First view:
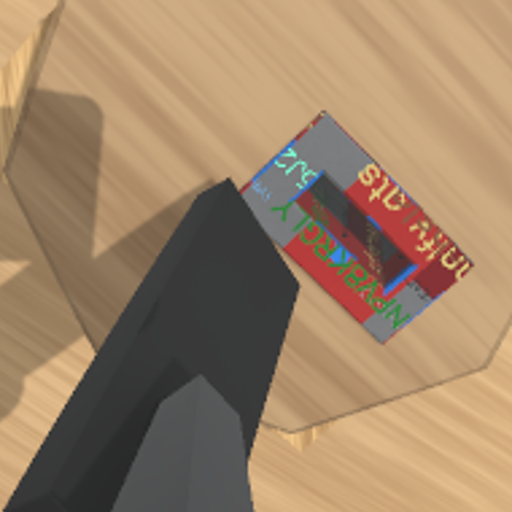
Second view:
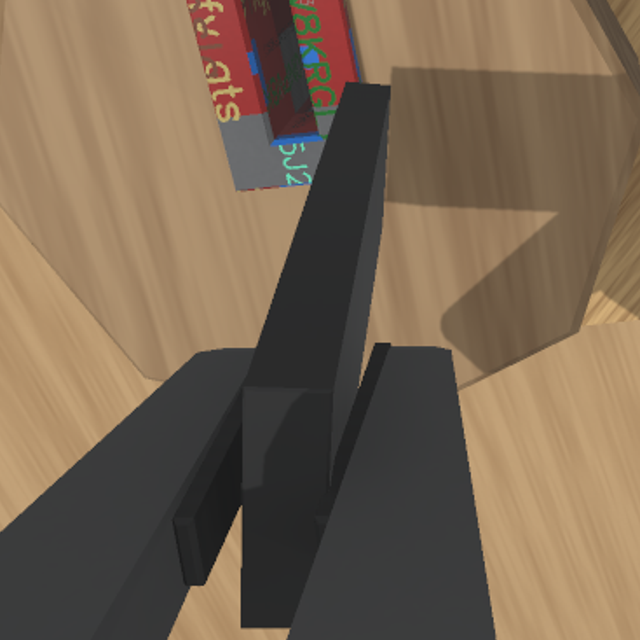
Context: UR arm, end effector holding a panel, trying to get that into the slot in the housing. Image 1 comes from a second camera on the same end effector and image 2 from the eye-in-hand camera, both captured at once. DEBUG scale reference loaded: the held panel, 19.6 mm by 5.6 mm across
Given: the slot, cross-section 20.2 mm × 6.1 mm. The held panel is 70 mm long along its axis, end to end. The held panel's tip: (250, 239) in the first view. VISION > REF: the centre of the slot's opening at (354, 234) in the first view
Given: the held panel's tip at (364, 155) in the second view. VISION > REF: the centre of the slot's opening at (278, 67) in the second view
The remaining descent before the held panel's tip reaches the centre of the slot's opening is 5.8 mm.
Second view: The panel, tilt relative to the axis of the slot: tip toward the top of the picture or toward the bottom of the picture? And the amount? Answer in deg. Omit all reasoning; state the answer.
down, 1°
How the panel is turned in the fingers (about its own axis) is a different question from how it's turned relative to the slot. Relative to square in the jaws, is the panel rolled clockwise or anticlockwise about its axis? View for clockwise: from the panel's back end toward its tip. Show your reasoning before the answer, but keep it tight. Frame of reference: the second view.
Across its tip, its midline runs from (342, 154) to (386, 157)
Square in the fingers, that would run from (342, 156) to (386, 154)
So it's rolled about 7° clockwise
Final answer: clockwise
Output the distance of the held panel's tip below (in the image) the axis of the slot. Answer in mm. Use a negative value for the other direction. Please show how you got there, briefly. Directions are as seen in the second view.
Tip at (364, 155), slot at (278, 67)
Gap along the axis ≈ 5.8 mm
Pushed straight in, it lands at (373, 140)
Its miss has a component of 74.2 px toward the bottom of the picture
Scale that way ≈ 7.22 px/mm
Offset = 74.2 / 7.22 = 10.3 mm
Final answer: 10.3
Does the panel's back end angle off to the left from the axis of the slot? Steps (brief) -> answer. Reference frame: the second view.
Tip at (364, 155)
50 mm back along its center line: (319, 360)
If it were straight, that would be at (250, 368)
The difference has a component of 68.5 px to the right
At about 11.93 px/mm, that's 68.5 / 11.93 = 5.7 mm
Its back end leans asin(5.7 / 50) = 7° that way, so its tip points to the left
Final answer: no
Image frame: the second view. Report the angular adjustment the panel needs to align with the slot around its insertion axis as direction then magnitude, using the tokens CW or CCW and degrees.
CCW 14
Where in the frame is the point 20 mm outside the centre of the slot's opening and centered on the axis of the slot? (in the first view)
(354, 284)
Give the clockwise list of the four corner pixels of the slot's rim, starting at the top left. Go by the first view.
(294, 202), (323, 175), (413, 266), (384, 291)
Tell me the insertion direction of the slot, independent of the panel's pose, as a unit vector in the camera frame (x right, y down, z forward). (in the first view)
[-0.02, -0.37, 0.93]
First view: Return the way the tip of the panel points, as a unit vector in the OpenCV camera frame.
[0.06, -0.44, 0.90]
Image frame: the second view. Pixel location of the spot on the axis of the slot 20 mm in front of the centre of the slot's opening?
(230, 116)
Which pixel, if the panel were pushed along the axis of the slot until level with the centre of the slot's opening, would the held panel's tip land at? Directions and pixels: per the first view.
(254, 227)
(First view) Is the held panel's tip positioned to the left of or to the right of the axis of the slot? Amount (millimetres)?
left, 15.3 mm
